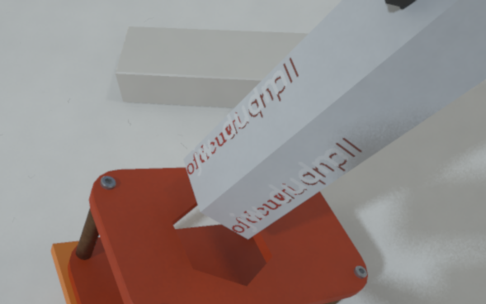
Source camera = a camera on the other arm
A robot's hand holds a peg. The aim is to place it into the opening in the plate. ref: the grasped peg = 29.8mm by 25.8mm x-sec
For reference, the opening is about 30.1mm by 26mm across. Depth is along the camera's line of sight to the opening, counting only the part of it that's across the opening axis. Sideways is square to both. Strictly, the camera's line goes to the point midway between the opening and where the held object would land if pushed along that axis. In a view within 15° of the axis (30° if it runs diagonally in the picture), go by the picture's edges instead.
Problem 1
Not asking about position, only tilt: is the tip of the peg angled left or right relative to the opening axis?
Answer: Left

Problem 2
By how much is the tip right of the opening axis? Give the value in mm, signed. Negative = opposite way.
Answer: -6.3

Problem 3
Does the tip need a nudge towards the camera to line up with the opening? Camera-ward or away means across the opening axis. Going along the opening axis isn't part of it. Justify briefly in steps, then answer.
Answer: Tip at x=228, y=189, opening at x=223, y=239
Gap along the axis ≈ 11.4 mm
Pushed straight in, it lands at x=211, y=216
Its miss has a component of 13.1 px away from the camera
Scale that way ≈ 2.52 px/mm
Offset = 13.1 / 2.52 = 5.2 mm
Final answer: Yes
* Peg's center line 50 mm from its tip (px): x=387, y=58
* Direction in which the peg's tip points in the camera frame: [-0.58, 0.42, 0.70]
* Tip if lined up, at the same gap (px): x=241, y=213
